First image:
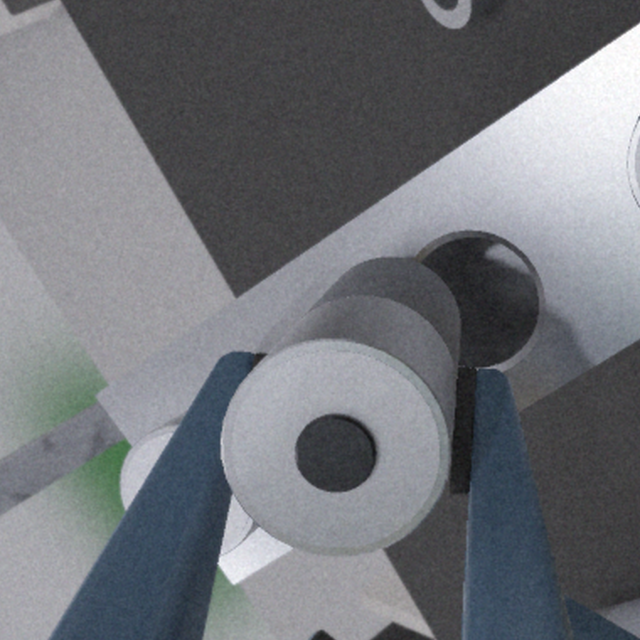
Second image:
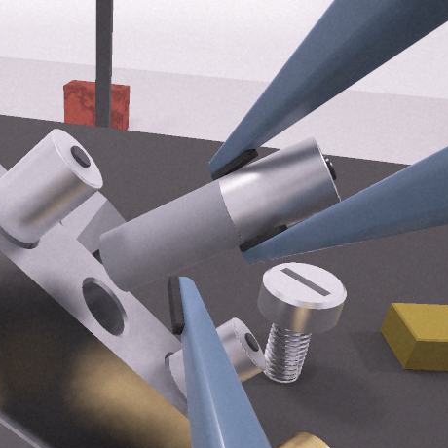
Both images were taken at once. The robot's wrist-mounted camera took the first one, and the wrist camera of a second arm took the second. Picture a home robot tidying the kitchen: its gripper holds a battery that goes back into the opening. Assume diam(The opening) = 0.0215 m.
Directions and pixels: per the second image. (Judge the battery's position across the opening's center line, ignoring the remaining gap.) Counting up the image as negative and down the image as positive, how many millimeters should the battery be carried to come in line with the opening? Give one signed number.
+10.2 mm
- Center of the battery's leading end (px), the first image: (391, 325)
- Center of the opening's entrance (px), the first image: (472, 304)
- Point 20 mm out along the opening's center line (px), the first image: (445, 327)
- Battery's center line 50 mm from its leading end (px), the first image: (358, 401)
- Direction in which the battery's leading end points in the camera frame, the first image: [-0.09, -0.25, 0.97]
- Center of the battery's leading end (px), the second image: (115, 262)
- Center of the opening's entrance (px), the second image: (106, 306)
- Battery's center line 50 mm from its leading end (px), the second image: (259, 199)
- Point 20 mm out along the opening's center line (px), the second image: (151, 275)
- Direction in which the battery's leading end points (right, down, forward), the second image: [-0.85, 0.35, 0.40]
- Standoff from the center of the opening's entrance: 12.0 mm
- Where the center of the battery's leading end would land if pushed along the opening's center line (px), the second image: (89, 282)
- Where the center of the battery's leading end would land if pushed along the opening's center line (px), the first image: (411, 312)
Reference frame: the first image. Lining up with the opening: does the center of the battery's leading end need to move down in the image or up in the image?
Up
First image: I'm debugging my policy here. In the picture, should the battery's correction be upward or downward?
Upward
